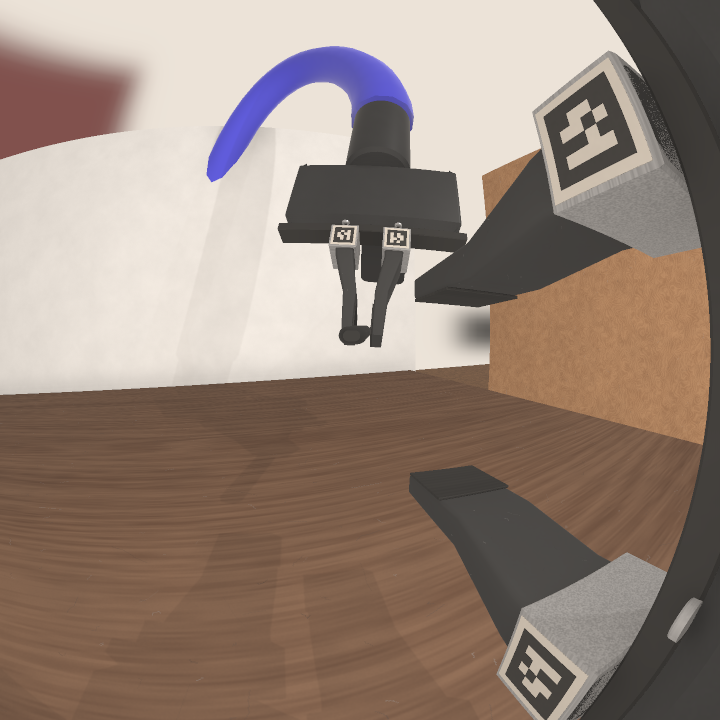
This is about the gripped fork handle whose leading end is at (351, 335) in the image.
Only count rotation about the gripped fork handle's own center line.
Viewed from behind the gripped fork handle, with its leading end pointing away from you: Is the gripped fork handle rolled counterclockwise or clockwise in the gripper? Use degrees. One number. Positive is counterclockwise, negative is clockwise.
-5

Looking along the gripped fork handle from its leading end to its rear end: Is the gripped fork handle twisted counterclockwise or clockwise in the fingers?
Counterclockwise
